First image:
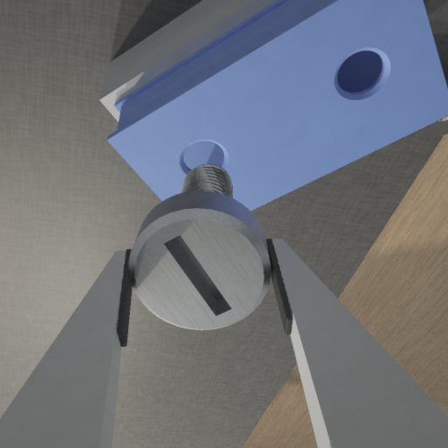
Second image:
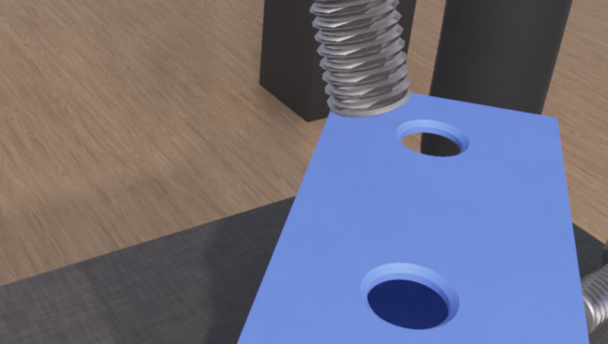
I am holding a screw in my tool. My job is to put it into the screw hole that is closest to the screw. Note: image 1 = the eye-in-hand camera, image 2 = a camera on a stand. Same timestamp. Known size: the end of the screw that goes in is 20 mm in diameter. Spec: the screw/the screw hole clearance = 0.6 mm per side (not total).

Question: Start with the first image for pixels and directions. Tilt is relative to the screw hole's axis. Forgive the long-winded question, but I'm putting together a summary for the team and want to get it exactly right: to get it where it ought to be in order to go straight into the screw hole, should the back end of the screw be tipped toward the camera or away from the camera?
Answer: Away
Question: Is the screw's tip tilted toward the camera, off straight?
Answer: No.
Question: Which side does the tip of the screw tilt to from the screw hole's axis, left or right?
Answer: Right
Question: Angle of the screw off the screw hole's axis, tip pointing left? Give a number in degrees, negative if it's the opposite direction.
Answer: -5
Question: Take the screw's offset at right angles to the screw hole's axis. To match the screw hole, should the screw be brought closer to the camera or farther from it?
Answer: Farther
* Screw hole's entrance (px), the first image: [204, 160]
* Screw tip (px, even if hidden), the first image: [208, 186]
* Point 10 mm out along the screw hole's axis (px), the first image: [205, 172]
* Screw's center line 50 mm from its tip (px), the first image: [201, 250]
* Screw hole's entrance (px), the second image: [409, 294]
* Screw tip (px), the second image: [370, 102]
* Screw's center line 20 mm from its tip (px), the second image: [356, 19]
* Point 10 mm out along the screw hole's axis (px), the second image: [416, 263]
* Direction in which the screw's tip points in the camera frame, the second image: [0.19, 0.88, 0.43]
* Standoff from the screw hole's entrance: 46.9 mm
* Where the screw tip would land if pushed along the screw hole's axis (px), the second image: [346, 258]
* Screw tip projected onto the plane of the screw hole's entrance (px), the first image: [201, 126]
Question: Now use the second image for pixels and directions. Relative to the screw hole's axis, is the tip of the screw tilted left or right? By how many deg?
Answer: Right, 17°
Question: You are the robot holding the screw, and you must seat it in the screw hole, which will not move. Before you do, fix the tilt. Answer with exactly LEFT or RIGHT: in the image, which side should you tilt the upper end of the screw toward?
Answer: RIGHT
